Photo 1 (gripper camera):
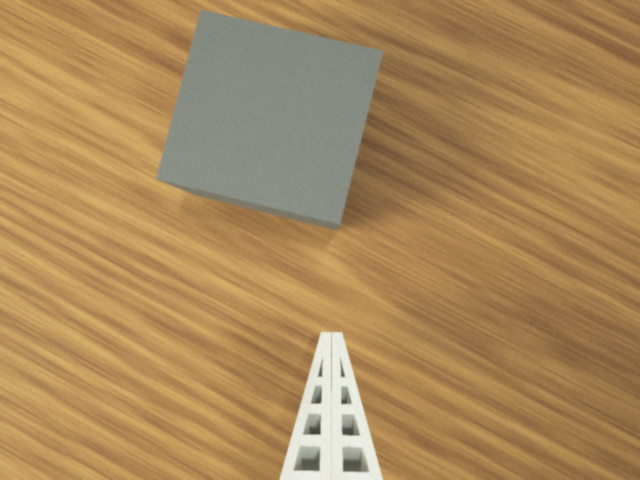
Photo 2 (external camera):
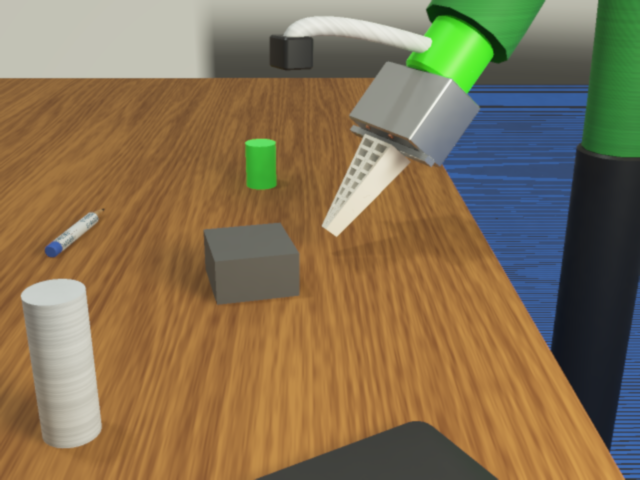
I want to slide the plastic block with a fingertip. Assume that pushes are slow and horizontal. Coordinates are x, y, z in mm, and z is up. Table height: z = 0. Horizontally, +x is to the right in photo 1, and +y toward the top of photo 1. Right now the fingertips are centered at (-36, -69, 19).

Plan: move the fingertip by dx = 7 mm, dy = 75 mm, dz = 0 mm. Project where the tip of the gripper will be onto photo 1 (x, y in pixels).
(350, 143)

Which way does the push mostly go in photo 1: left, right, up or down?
up

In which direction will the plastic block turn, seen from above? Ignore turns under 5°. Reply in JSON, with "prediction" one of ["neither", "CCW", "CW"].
{"prediction": "CCW"}
